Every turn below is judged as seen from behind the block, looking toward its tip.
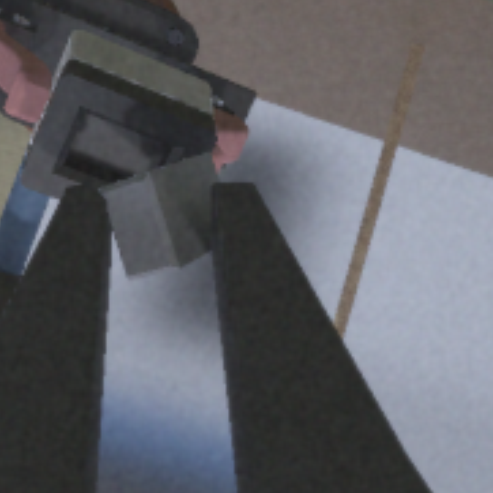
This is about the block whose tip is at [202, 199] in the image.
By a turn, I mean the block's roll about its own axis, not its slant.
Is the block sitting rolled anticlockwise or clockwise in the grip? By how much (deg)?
anticlockwise, 18 degrees

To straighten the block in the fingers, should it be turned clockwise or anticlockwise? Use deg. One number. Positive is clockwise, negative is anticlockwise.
18
